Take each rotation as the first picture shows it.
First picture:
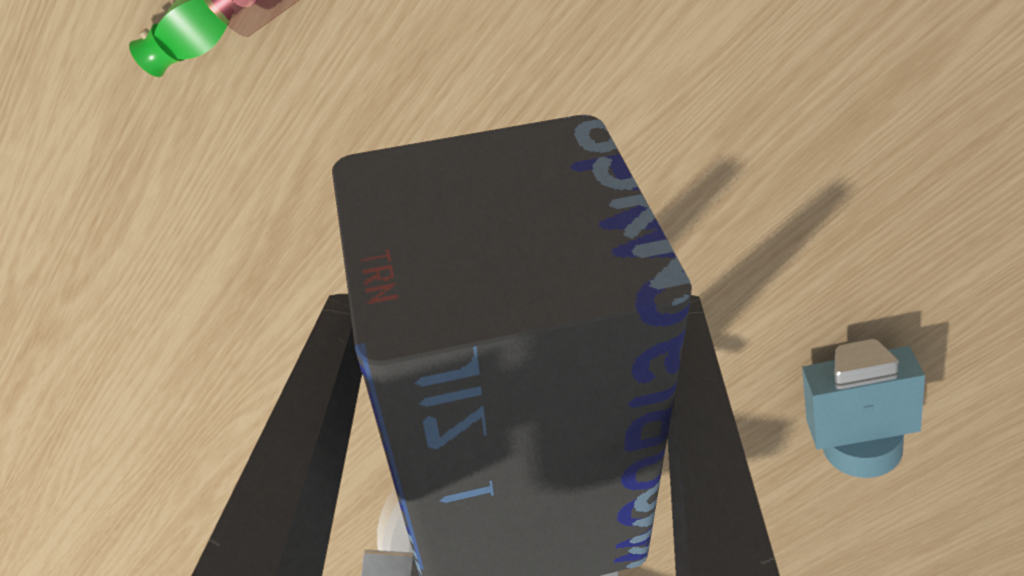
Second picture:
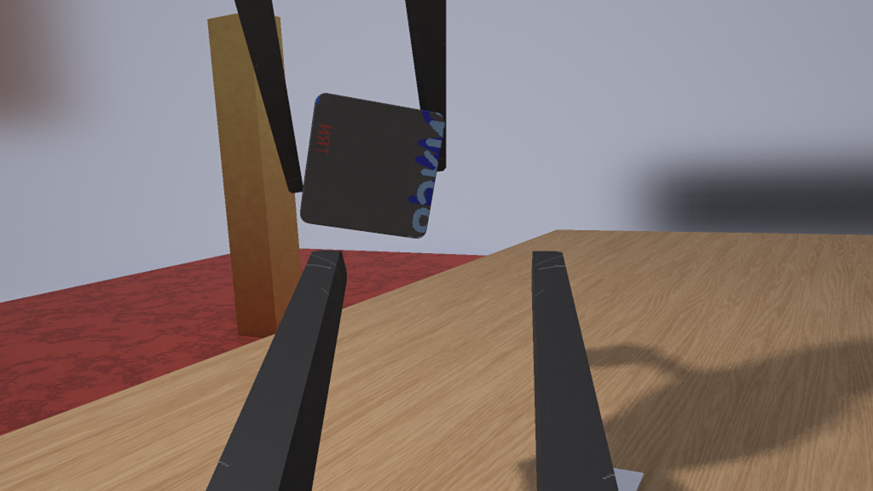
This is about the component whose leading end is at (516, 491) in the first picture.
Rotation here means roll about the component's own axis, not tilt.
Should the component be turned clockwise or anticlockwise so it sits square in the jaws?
clockwise

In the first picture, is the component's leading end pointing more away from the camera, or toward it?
away

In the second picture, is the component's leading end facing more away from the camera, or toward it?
toward
